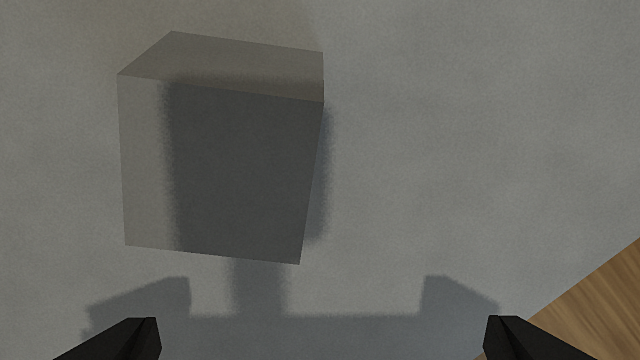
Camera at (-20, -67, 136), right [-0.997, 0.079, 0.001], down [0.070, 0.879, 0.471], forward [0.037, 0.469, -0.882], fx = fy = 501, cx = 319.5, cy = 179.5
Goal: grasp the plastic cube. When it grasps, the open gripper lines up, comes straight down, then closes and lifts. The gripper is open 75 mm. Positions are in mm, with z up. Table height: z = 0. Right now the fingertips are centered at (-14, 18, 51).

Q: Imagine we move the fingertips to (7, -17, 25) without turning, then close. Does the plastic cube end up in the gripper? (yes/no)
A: yes

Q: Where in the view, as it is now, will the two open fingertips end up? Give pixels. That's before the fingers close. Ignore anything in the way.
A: (71, 154) and (378, 152)

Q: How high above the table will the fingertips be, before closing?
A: 25 mm

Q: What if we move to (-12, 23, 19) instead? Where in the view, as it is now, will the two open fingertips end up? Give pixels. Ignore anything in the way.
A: (187, 265) and (444, 263)
